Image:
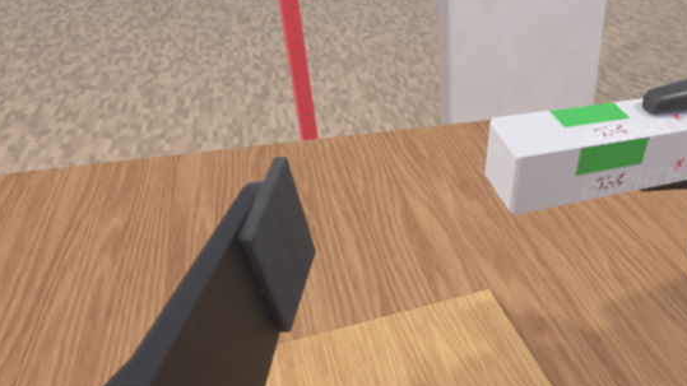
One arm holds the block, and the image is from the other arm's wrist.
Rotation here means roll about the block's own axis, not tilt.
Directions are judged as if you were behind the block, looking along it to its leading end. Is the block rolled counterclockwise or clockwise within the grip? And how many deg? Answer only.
Counterclockwise, 8°
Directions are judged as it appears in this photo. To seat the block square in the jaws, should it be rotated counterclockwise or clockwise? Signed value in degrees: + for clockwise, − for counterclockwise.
-8
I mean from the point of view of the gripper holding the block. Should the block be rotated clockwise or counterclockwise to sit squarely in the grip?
Clockwise
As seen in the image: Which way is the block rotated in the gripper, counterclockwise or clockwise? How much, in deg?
Clockwise, 8°
